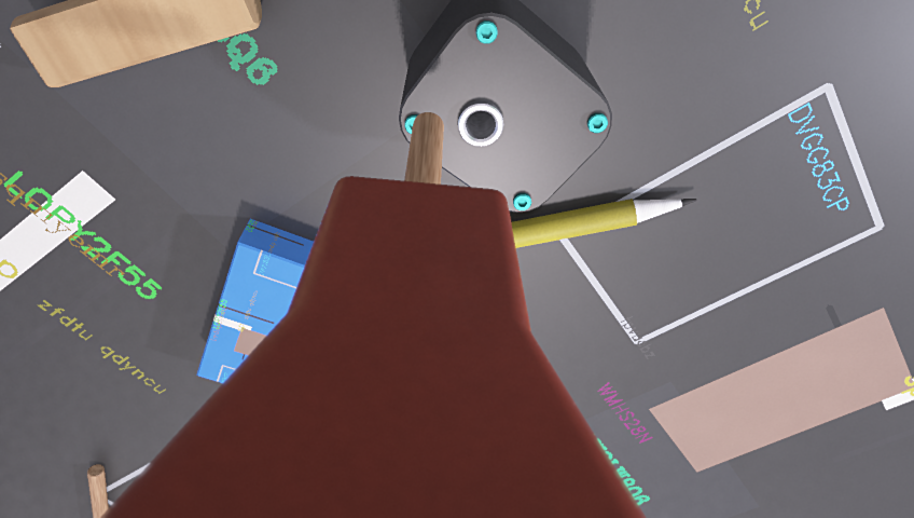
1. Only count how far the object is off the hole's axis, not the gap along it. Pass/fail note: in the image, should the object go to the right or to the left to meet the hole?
To the right
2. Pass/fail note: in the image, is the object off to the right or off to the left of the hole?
Off to the left
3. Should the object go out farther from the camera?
Yes
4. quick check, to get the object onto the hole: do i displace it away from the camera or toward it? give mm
away from the camera, 6.2 mm
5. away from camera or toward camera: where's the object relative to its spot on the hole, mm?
toward camera, 6.2 mm
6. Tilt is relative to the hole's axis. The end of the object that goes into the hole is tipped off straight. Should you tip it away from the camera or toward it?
away
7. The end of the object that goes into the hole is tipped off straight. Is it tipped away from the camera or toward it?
toward
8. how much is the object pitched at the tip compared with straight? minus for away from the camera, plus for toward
+3°
